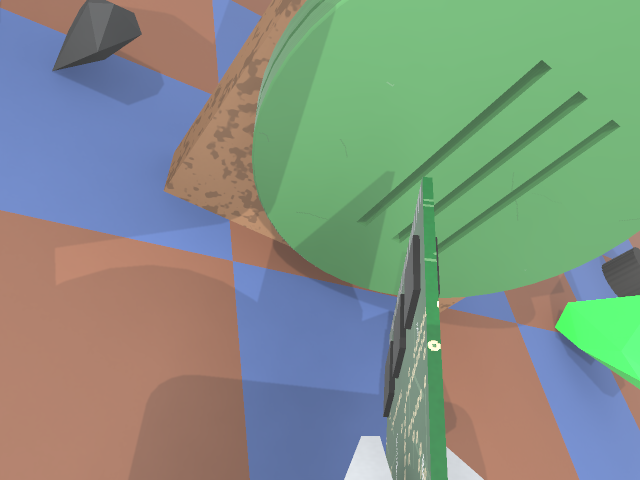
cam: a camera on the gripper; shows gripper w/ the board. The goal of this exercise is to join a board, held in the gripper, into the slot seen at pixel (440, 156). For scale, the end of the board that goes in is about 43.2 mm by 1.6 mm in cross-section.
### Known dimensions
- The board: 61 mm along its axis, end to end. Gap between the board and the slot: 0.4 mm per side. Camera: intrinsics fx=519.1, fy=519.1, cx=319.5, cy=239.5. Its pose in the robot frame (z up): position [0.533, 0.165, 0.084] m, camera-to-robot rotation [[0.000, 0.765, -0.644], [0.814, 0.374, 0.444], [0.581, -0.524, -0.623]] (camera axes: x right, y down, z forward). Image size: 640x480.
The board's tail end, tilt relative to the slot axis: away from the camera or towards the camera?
towards
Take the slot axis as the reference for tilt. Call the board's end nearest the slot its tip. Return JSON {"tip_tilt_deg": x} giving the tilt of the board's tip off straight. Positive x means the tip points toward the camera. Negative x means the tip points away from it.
{"tip_tilt_deg": -7}
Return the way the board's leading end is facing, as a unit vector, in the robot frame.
[-0.99, 0.15, 0.00]
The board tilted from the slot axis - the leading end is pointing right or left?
right
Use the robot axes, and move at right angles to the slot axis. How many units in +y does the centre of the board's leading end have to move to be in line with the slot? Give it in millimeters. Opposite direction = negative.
-6.4
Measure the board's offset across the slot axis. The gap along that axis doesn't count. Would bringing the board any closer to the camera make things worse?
No
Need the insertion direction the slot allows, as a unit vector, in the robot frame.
[-1.00, 0.00, 0.00]
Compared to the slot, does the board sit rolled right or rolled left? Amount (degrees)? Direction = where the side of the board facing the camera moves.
34° left
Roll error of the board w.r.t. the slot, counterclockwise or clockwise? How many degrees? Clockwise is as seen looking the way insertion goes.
34° counterclockwise
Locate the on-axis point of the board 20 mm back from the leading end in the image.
(407, 359)
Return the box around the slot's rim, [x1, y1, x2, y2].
[356, 59, 551, 226]
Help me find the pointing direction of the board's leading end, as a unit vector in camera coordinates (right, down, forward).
[0.12, -0.70, 0.70]
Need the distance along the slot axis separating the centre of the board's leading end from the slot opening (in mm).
11.2
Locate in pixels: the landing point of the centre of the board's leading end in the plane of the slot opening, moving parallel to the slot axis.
(401, 223)
